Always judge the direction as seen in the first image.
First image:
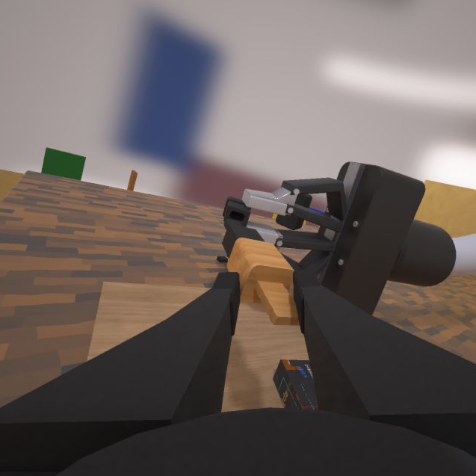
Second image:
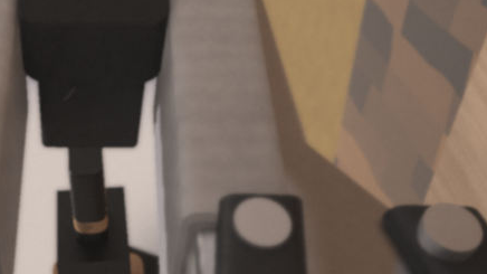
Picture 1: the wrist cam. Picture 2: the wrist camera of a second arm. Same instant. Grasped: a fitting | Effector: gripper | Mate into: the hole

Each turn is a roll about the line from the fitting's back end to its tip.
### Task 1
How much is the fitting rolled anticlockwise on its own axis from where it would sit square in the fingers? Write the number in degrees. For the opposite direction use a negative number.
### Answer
-24
